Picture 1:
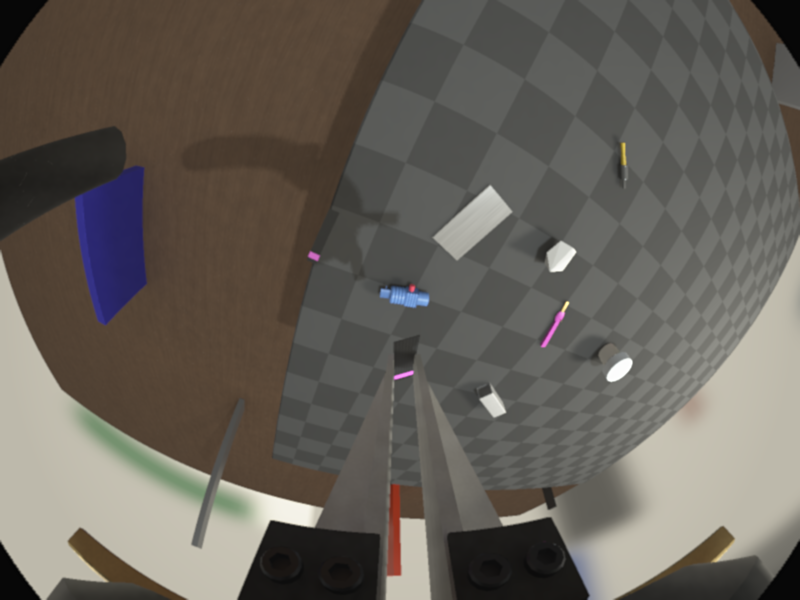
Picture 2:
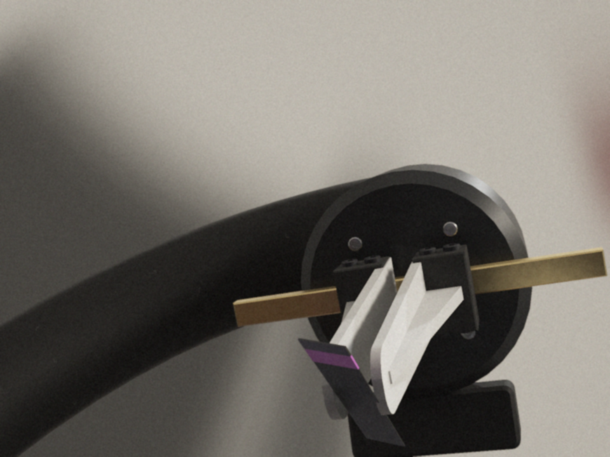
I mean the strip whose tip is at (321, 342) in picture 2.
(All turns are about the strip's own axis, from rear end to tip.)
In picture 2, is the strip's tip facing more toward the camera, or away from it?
Toward
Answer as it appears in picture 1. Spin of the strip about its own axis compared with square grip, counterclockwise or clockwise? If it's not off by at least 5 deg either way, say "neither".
Counterclockwise
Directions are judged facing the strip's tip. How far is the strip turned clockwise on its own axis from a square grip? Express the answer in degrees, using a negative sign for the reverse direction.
17
